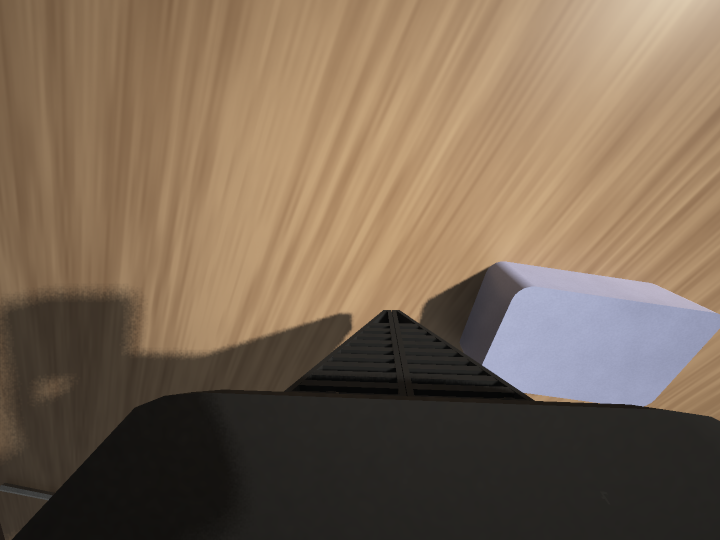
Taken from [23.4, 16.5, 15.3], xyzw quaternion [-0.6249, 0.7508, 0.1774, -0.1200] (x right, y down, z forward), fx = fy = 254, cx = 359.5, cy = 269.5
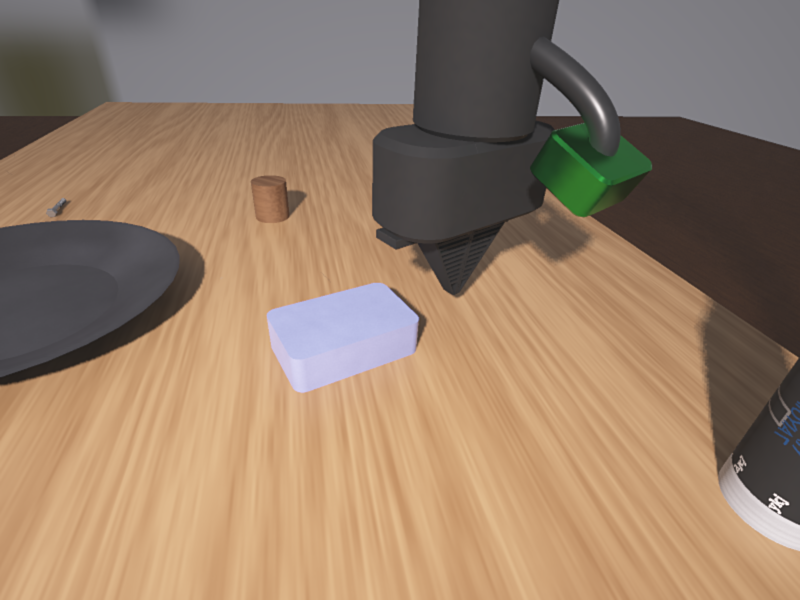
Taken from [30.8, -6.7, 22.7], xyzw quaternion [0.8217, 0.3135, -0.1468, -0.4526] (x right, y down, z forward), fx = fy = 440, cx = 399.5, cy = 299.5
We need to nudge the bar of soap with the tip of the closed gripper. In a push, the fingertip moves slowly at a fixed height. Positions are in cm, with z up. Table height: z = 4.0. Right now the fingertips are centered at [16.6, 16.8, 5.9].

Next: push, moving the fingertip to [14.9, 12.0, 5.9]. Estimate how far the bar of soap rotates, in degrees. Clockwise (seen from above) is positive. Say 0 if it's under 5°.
0
